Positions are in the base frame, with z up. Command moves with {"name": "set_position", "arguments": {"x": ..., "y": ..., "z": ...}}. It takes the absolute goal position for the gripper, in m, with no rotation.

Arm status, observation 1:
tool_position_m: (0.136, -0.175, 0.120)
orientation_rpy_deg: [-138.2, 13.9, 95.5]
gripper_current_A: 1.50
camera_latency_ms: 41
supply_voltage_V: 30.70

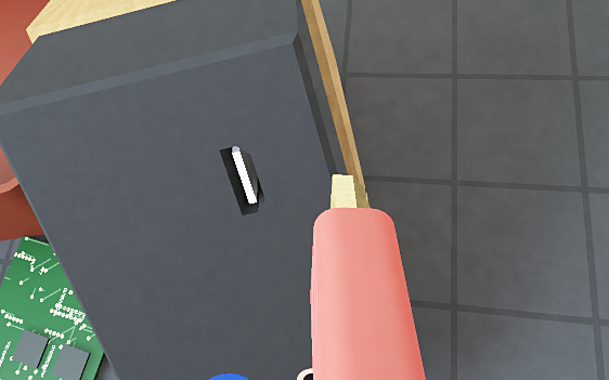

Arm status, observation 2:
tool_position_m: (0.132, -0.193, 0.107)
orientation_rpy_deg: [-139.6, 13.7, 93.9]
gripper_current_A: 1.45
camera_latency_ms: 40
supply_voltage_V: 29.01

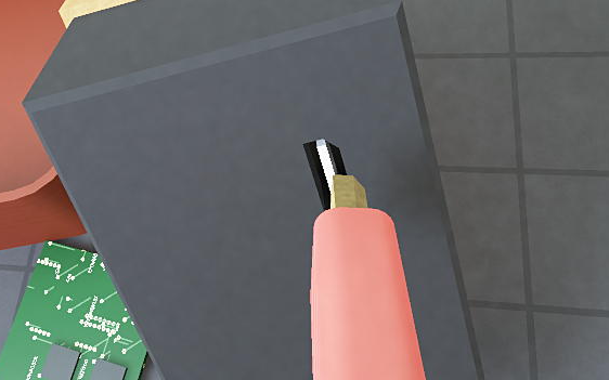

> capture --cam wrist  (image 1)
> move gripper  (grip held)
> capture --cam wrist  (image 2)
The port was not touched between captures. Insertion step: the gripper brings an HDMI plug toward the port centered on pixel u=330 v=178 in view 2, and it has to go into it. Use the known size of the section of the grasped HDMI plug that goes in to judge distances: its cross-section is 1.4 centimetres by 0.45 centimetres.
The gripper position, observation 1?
(0.136, -0.175, 0.120)
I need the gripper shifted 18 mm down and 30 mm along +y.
{"name": "set_position", "arguments": {"x": 0.132, "y": -0.163, "z": 0.089}}
